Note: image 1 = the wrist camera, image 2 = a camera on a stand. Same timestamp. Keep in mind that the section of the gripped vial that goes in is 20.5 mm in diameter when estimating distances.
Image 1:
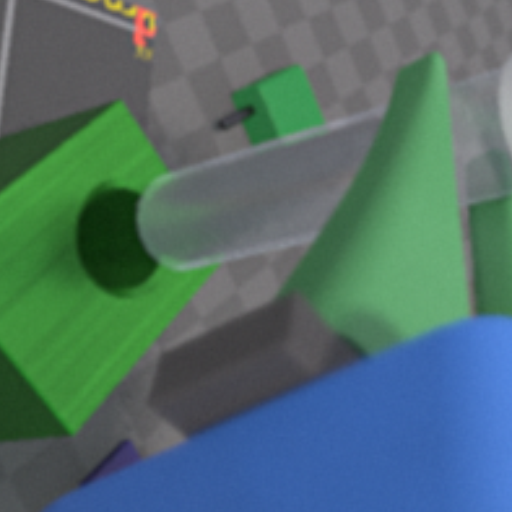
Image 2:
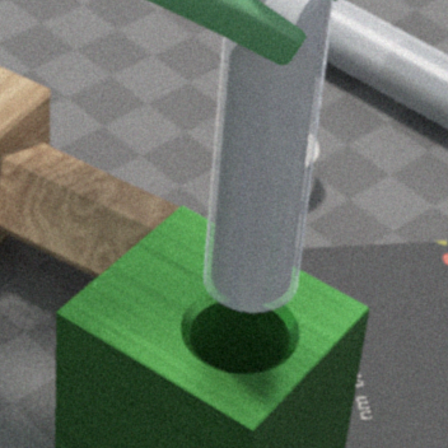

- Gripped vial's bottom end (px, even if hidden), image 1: (177, 221)
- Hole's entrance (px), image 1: (128, 236)
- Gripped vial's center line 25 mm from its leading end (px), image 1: (260, 199)
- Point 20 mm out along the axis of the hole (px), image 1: (194, 221)
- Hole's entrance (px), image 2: (240, 329)
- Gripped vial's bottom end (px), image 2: (250, 283)
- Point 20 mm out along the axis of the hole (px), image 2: (247, 265)
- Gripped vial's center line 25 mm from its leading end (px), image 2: (259, 192)
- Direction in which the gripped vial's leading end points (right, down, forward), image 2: [-0.09, 0.81, 0.57]
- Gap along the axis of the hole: 14.7 mm
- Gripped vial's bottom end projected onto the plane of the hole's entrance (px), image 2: (245, 330)
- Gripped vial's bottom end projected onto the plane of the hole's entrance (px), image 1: (130, 232)

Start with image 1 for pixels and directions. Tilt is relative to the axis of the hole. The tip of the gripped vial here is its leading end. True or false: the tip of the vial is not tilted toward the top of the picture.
True

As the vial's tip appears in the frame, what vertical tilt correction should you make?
Tip tilted up

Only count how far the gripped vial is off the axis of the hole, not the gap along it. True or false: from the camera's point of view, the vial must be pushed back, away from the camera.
False

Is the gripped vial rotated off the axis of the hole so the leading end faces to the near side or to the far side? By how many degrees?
Far side, 3.5°

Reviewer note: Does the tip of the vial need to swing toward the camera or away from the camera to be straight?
The tip needs to swing 3.5° toward the camera.

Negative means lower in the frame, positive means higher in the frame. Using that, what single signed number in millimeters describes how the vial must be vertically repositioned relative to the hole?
-0.8 mm
